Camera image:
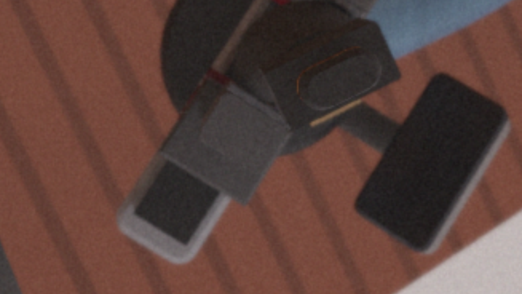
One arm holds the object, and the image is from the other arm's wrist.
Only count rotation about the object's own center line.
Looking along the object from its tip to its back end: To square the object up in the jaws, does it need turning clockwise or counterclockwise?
counterclockwise
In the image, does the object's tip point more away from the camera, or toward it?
toward
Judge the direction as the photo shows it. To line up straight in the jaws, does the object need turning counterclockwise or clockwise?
counterclockwise
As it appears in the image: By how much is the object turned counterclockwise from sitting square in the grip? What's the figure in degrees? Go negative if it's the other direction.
-32
